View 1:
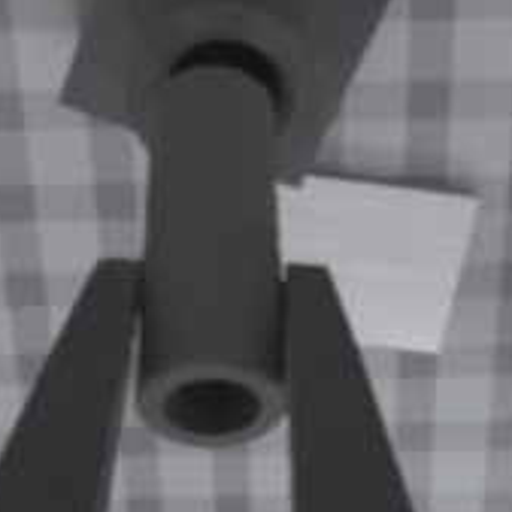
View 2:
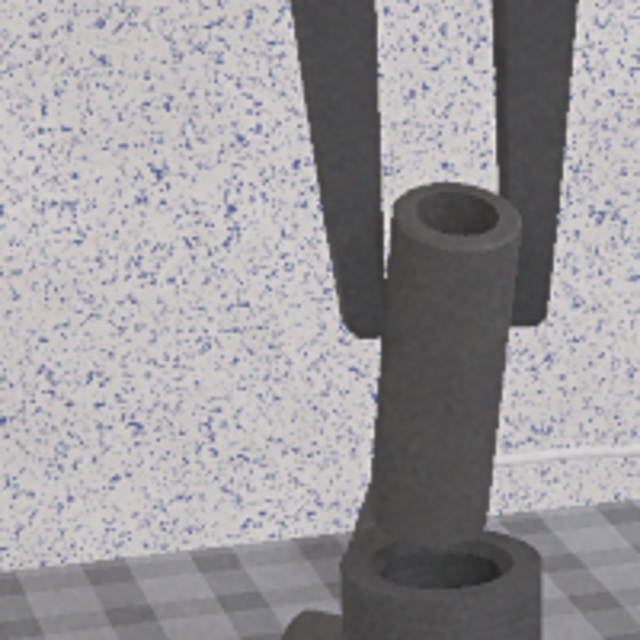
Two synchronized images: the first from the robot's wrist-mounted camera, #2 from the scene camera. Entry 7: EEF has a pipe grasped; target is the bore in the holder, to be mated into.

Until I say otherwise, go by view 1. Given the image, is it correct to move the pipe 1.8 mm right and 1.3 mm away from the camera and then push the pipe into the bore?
No. Swing the pipe's tail end 2.8° left and 16.8° toward the camera, pivoting on its tip. Then make that move, and push it straight in.
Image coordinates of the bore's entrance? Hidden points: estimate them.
(223, 98)
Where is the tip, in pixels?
(212, 113)
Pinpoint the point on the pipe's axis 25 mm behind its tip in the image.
(212, 225)
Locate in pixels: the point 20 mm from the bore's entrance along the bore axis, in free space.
(220, 151)
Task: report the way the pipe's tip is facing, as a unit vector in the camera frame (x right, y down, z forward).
[-0.02, -0.70, 0.72]
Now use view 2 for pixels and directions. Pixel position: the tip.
(428, 510)
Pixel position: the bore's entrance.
(441, 562)
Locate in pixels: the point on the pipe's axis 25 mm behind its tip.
(440, 386)
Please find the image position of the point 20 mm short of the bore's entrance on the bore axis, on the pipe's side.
(438, 449)
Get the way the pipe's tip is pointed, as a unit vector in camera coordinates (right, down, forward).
[-0.15, 0.75, 0.65]
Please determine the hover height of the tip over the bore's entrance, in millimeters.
9.0 mm
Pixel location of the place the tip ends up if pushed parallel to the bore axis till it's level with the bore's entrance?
(429, 560)
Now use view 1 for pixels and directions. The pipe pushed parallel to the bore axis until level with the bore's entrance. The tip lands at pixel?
(213, 91)
